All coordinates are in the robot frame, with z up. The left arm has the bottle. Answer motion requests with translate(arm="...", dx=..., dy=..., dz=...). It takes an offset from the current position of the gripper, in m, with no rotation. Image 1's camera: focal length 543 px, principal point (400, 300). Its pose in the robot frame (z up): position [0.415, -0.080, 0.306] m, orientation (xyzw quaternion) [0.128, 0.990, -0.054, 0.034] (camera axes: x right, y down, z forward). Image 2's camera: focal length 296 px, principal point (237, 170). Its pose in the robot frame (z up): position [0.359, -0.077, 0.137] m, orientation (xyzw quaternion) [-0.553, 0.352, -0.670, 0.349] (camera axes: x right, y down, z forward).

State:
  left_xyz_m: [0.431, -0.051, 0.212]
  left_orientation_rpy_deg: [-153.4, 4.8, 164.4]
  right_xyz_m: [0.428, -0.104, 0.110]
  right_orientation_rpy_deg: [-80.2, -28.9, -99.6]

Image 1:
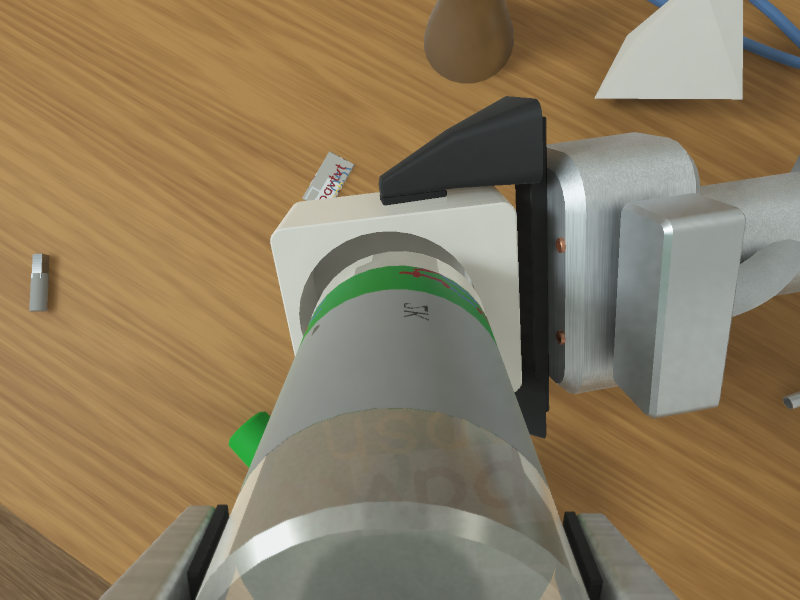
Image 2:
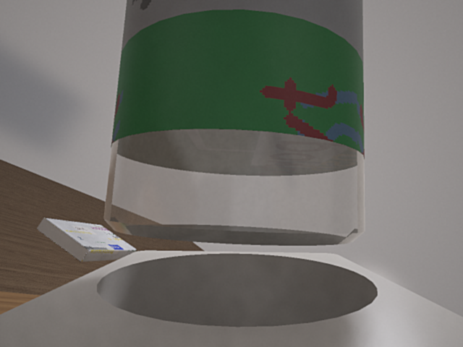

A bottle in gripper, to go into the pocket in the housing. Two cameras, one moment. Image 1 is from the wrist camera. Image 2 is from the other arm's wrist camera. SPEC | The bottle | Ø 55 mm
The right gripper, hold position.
translate(arm="right", dx=0.000, dy=0.000, dz=0.000)
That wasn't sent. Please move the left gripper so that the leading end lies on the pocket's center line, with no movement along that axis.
translate(arm="left", dx=0.003, dy=-0.001, dz=0.001)
